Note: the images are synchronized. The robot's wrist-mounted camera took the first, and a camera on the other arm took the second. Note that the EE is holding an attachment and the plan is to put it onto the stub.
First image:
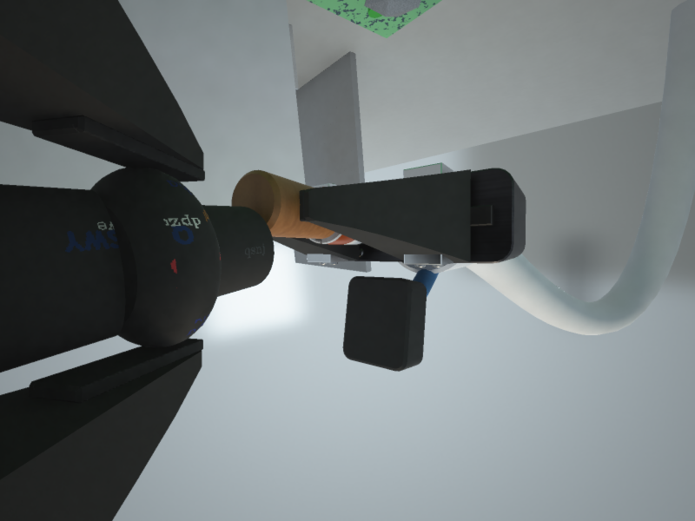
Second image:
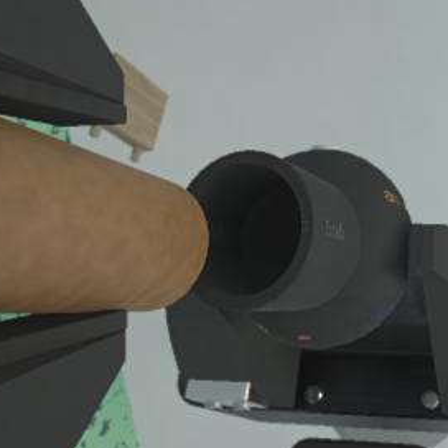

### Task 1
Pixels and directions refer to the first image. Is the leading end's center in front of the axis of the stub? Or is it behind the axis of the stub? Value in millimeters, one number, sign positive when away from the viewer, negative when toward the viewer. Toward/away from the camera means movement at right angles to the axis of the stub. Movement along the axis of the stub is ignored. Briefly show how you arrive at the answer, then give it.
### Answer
The first image: leading end at (243, 247), stub at (251, 202)
The second image: leading end at (240, 228), stub at (152, 245)
Let g be the gap along the axis, d the offset away from the first image's camera, and s the offset downward in the first image
s ≈ 13.2 mm
In the first image it looks 0.7 mm out along the axis: 0.71 g + 0.7 d - 0.07 s = 0.7
In the second image it looks -4.5 mm across the axis (down is positive): -0.96 d - 0.26 s = -4.5
Solving: g = 1.2 mm, d = 1.1 mm
=> 1.1
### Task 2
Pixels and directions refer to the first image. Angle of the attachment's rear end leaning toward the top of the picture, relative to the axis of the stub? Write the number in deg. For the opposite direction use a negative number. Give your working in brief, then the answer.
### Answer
Leading end at (243, 247)
30 mm back along its center line: (129, 261)
If it were straight, that would be at (129, 247)
The difference has a component of 13.9 px toward the bottom of the picture
At about 4.94 px/mm, that's 13.9 / 4.94 = 2.8 mm
Its rear end leans asin(2.8 / 30) = 5° that way, so its leading end points toward the top of the picture
=> -5
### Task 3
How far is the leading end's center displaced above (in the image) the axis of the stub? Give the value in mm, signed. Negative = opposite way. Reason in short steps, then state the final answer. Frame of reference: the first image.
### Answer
Leading end at (243, 247), stub at (251, 202)
Gap along the axis ≈ 1.2 mm
Pushed straight on, it lands at (246, 247)
Its miss has a component of 45.1 px toward the bottom of the picture
Scale that way ≈ 3.42 px/mm
Offset = 45.1 / 3.42 = 13.2 mm
=> -13.2
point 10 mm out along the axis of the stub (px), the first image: (223, 197)
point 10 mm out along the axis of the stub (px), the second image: (190, 252)
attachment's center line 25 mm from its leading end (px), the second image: (313, 245)
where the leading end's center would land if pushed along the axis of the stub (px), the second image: (236, 227)
